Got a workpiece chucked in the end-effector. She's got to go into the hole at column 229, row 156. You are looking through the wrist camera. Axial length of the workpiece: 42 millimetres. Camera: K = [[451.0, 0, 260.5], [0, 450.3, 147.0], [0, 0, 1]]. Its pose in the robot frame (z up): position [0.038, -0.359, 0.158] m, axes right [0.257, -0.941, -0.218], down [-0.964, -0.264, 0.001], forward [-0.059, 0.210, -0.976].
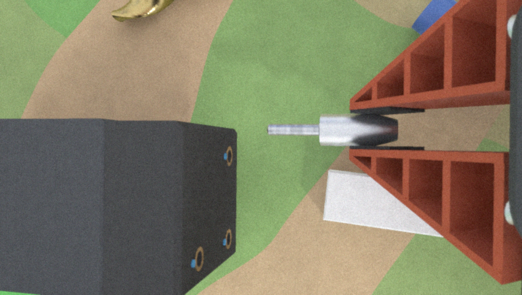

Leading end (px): [267, 129]
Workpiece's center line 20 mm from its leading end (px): [326, 129]
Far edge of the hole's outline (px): [231, 155]
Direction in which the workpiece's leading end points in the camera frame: [-0.98, -0.01, 0.22]
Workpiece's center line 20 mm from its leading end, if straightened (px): [326, 129]
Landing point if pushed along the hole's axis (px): [236, 129]
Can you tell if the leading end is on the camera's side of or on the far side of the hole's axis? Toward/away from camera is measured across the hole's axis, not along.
Far side
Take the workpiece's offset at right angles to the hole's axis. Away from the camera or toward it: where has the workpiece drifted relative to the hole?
Away from it
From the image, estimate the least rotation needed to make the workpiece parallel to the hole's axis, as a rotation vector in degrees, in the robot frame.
[0, 0, 0]
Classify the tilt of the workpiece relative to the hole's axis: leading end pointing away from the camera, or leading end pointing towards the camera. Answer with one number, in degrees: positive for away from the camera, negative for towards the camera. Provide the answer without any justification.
0
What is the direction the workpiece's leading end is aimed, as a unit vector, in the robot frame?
[-0.25, 0.97, 0.00]
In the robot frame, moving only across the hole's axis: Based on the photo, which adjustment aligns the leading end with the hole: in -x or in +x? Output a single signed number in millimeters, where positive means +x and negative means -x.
-8.8
